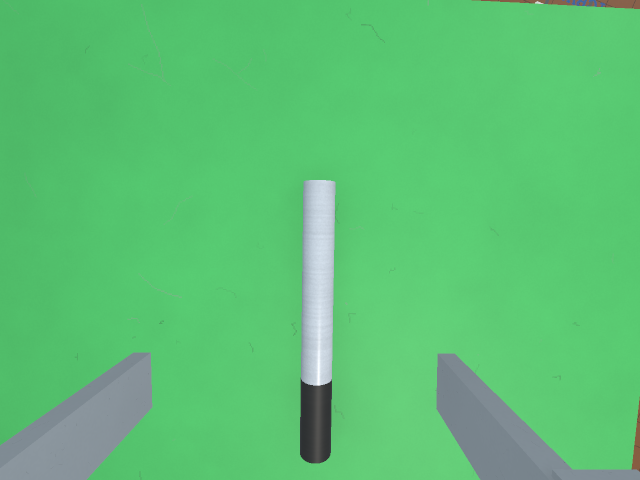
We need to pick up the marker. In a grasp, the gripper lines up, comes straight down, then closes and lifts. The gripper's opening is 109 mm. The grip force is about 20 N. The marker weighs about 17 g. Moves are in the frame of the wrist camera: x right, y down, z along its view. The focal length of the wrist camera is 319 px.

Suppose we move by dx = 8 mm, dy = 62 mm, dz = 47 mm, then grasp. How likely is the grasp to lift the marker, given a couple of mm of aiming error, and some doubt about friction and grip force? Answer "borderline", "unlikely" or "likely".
likely

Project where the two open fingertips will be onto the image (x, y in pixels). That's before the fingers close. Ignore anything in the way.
[214, 456] and [418, 457]

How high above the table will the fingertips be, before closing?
5 mm
